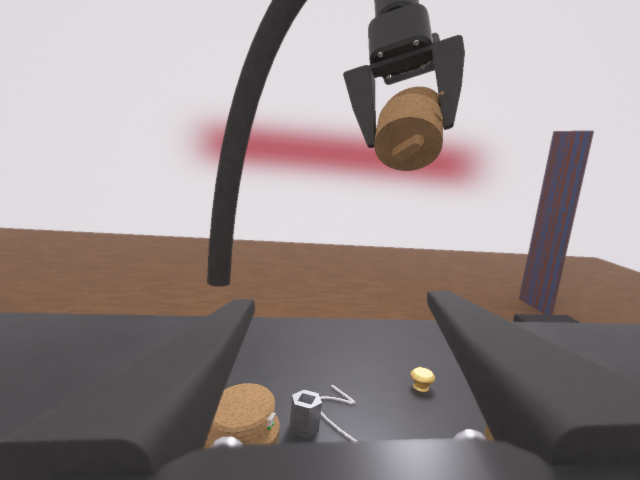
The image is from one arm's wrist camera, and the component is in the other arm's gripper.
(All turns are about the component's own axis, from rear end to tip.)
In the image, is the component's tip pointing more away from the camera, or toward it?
toward
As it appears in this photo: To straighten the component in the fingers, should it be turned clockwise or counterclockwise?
clockwise
